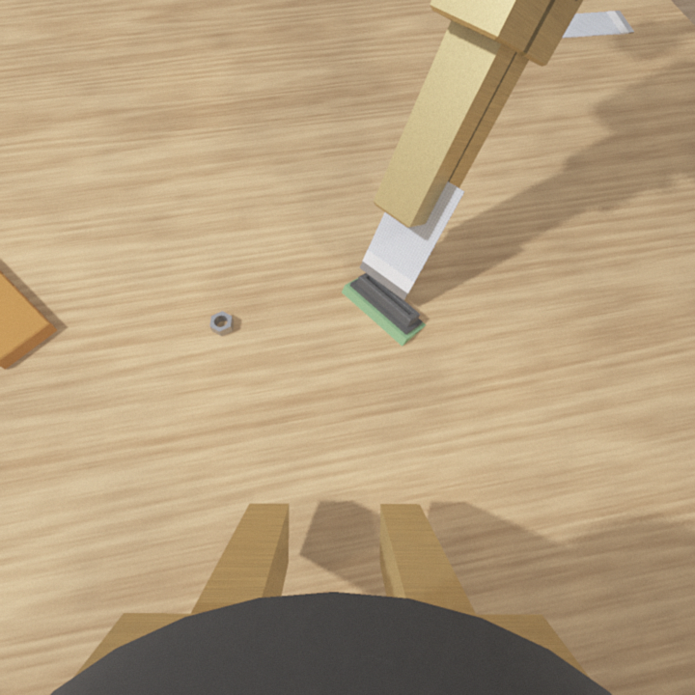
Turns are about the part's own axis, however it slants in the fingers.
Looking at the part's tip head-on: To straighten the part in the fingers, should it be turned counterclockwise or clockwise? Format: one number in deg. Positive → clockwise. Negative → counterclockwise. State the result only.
-4.0
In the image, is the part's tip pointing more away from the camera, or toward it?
away
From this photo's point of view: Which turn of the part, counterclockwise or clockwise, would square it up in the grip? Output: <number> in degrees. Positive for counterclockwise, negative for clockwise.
-4.0
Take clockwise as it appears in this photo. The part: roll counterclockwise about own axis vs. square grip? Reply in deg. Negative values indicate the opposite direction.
4.0
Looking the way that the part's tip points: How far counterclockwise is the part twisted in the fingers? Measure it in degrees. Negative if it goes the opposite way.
4.0
